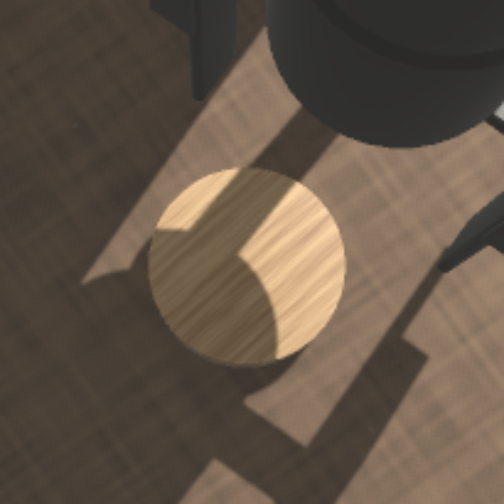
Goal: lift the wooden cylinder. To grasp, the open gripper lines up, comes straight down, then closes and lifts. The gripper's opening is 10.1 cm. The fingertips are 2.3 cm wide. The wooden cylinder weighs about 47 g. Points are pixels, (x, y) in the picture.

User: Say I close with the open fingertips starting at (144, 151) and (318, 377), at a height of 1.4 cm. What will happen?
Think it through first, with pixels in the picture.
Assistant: Way in: clear.
The fingers overlap it by 0.7 cm from their tips.
Width at the pads: 6.7 cm
Once gripped, the pads press on it head-on.
Weight: about 47 g
Center of mass: (245, 270), 0.3 cm horizontally from the middle of where it's gripped
The pads can hold that.
Answer: It's held firmly, and lifts cleanly.
